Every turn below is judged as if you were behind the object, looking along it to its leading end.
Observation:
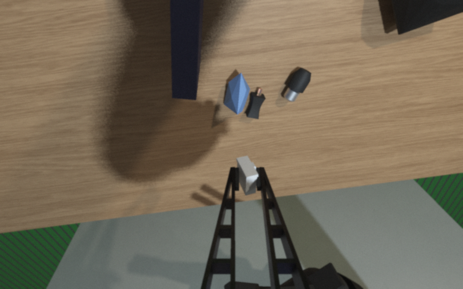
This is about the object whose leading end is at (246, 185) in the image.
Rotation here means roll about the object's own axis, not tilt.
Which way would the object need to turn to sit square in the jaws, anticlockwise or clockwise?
clockwise
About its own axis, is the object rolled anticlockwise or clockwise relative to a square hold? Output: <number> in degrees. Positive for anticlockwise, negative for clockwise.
+19
